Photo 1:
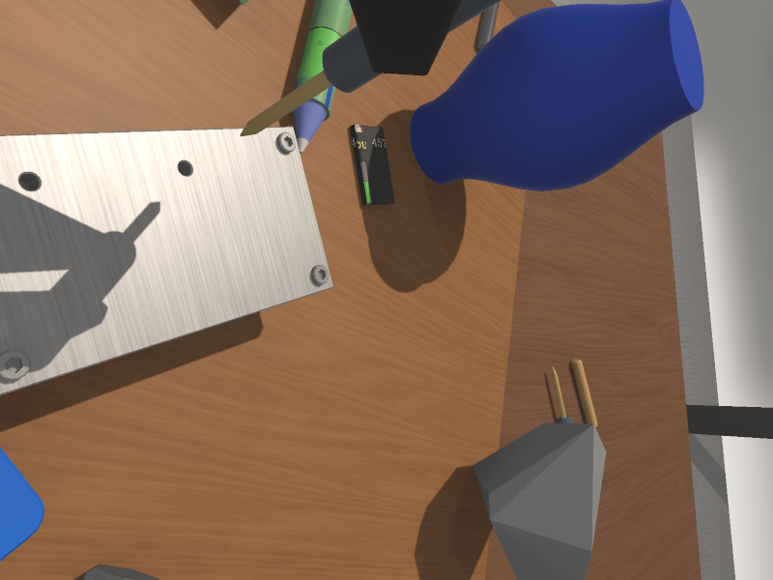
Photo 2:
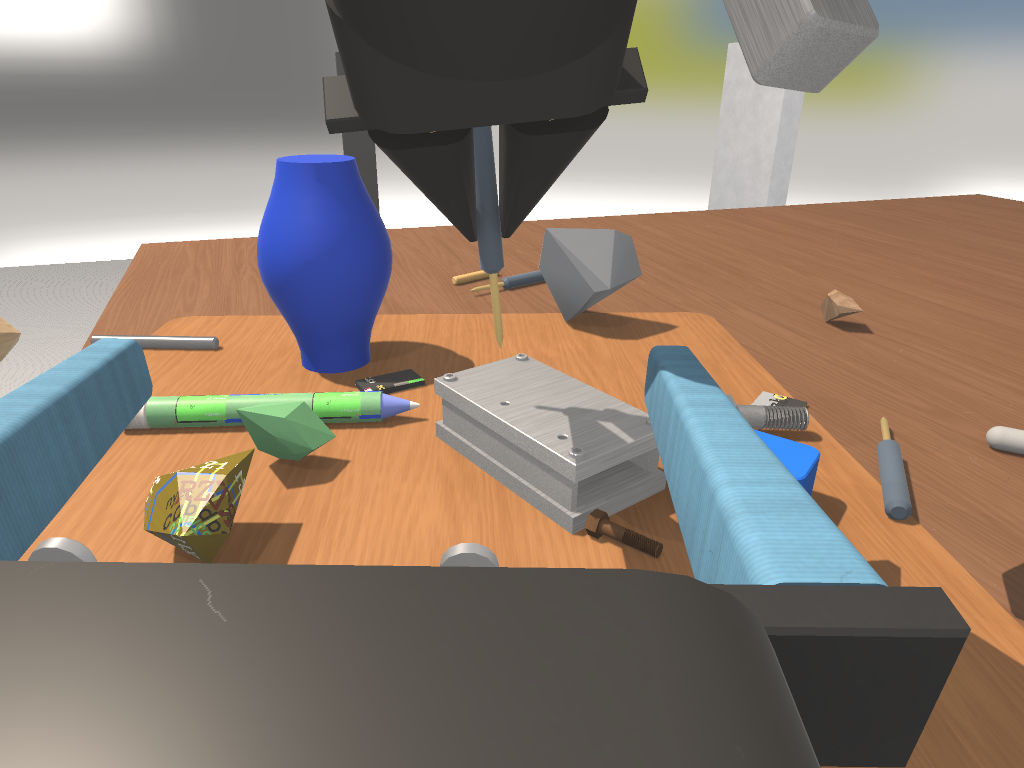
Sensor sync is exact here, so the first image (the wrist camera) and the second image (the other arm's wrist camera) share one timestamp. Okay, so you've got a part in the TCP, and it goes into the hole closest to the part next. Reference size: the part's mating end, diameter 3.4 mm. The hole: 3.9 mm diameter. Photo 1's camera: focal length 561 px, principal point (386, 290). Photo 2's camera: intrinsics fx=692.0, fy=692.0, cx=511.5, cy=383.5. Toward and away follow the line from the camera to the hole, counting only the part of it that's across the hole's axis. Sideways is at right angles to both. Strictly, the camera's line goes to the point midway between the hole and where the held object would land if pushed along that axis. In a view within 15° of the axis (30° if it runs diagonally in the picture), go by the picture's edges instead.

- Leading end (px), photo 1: (240, 135)
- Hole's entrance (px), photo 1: (185, 168)
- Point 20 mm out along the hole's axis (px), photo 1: (224, 148)
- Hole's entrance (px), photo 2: (505, 403)
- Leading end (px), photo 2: (500, 348)
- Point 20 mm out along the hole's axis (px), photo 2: (505, 361)
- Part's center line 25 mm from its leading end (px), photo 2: (494, 292)
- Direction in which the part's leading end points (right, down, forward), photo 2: [0.09, 0.90, 0.42]
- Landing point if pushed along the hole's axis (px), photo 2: (500, 402)
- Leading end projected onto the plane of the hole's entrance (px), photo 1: (189, 162)
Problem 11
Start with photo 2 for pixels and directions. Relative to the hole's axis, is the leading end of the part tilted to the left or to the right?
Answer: Right
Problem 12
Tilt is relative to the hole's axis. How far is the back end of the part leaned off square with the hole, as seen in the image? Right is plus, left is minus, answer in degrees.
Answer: -6°
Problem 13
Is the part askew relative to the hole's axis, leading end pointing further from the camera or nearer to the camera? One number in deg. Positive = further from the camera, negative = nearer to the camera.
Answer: 1
